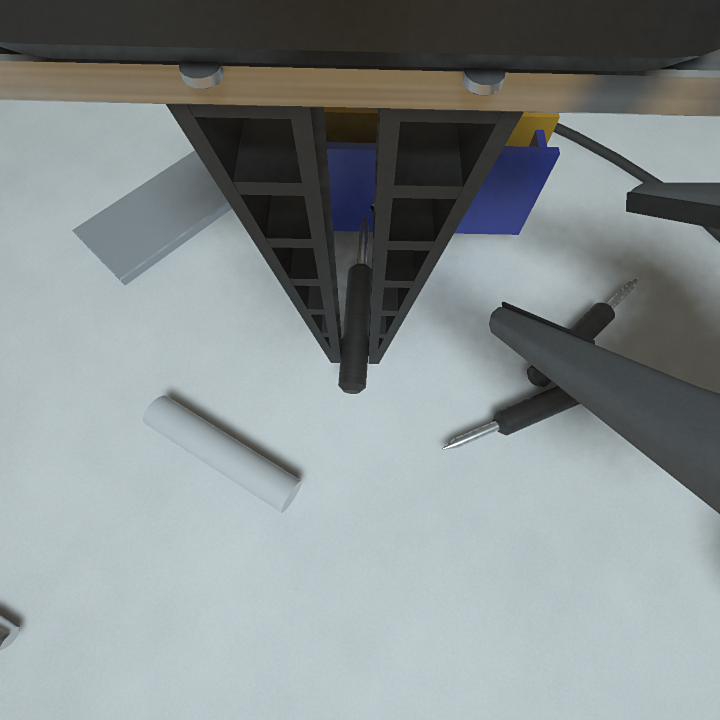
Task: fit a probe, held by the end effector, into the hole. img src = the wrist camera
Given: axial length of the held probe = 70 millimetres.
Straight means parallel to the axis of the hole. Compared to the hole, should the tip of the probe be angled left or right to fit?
Left.
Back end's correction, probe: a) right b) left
a
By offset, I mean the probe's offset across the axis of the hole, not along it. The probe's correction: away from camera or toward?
Away from the camera.
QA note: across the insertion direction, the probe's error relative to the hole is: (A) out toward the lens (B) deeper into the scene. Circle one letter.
A
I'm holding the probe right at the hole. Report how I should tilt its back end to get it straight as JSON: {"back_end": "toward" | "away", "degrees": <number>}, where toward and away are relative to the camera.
{"back_end": "toward", "degrees": 5}
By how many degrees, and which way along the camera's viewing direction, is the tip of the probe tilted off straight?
5° toward the camera
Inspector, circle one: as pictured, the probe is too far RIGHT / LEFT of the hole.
Left
